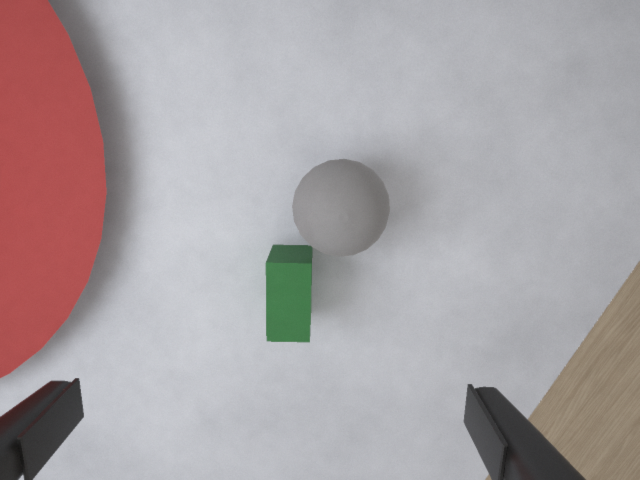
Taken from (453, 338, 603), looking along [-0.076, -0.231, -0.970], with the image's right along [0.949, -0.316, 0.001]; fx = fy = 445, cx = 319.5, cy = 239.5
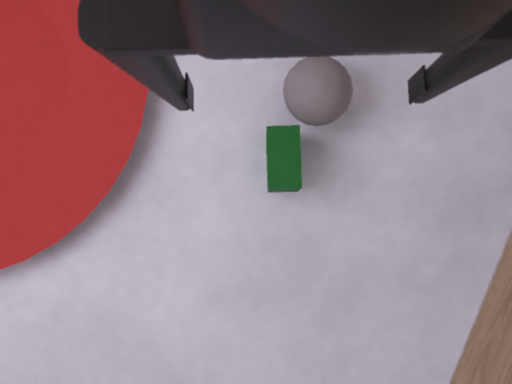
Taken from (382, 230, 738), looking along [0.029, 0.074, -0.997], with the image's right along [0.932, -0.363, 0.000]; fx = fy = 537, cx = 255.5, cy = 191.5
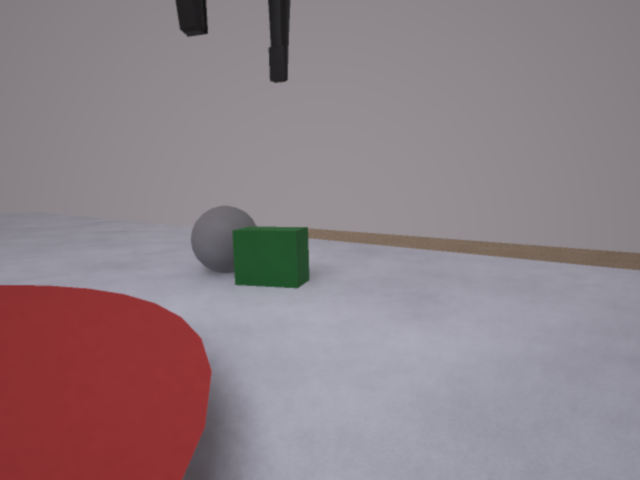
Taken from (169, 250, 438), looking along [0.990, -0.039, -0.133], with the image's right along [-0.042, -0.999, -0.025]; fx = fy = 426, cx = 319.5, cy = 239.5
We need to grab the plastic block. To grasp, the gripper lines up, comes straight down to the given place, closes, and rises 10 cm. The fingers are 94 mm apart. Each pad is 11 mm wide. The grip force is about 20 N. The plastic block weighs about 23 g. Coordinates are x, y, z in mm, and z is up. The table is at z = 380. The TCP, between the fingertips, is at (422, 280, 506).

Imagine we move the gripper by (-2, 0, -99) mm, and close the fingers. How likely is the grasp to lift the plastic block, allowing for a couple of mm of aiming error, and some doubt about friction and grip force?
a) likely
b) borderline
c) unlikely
a

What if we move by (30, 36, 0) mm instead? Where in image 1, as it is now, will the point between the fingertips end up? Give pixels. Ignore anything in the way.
(344, 226)

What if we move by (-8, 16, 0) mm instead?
(218, 353)

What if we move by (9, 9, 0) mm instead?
(295, 358)

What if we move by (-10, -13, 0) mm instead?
(254, 452)

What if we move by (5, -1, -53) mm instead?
(303, 312)

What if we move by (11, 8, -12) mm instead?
(306, 337)

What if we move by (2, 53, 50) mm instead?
(82, 254)
